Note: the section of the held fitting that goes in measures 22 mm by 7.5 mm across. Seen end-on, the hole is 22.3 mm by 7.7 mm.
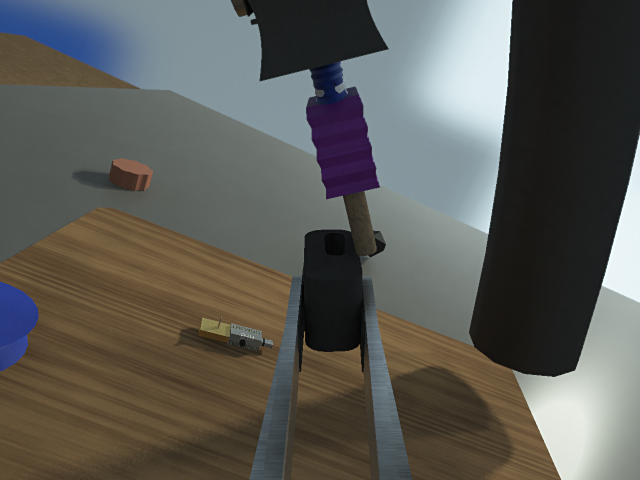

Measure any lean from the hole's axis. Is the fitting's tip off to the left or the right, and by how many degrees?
The right, 13°
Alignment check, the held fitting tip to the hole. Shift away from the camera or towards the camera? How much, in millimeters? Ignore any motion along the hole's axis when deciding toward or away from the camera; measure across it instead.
2.3 mm away
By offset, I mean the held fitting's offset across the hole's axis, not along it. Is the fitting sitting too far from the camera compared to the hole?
No
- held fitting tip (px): (365, 244)
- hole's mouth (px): (335, 243)
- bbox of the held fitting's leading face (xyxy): [355, 233, 376, 256]
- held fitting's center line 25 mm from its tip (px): (351, 179)
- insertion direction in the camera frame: [0.01, 0.93, 0.38]
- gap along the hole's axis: 0.9 mm
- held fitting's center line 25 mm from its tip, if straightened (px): (367, 178)
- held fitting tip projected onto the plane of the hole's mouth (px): (365, 246)
